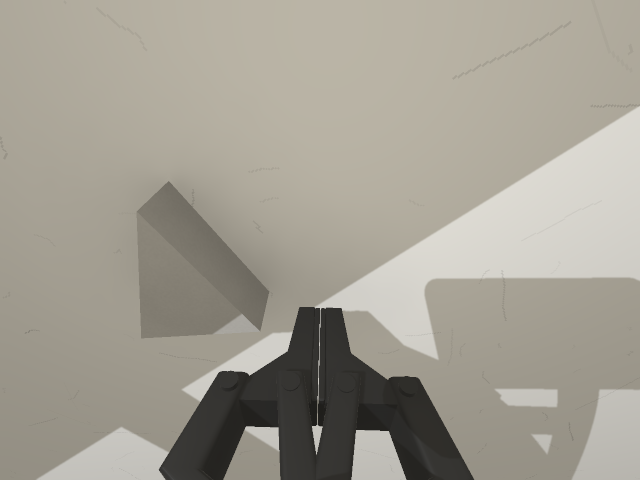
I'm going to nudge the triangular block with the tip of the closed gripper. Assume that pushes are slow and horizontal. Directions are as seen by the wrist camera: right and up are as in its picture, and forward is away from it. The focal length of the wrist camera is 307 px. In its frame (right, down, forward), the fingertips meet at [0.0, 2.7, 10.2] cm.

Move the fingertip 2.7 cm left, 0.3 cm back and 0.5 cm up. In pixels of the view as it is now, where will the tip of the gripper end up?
[237, 308]

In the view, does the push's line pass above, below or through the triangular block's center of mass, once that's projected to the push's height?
Below it

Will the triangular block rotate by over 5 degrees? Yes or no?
Yes

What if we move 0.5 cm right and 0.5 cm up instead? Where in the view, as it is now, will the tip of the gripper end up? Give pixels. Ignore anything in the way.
[335, 305]
